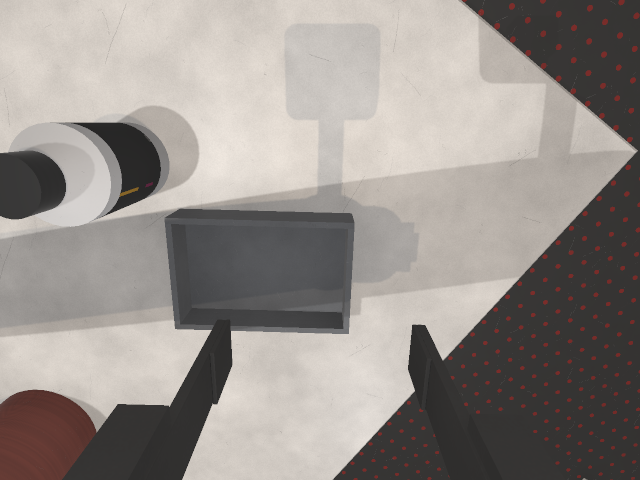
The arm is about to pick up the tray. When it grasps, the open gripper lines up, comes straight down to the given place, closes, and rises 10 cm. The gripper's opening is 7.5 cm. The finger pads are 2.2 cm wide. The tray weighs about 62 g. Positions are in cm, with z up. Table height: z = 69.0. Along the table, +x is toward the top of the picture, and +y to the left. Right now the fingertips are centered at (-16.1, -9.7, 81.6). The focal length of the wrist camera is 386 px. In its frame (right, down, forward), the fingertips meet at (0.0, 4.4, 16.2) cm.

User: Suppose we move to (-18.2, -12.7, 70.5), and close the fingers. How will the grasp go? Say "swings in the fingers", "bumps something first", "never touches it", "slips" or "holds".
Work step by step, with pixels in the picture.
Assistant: Open fingertips: (312, 282) and (417, 285)
Their height above the table: 1.5 cm
Way in: clear.
The fingers overlap it by 1.3 cm from their tips.
Width at the pads: 0.3 cm
Once gripped, the pads press on it head-on.
Weight: about 62 g
Center of mass: (264, 268), 6.0 cm horizontally from the middle of where it's gripped
The pads can hold that.
Answer: holds
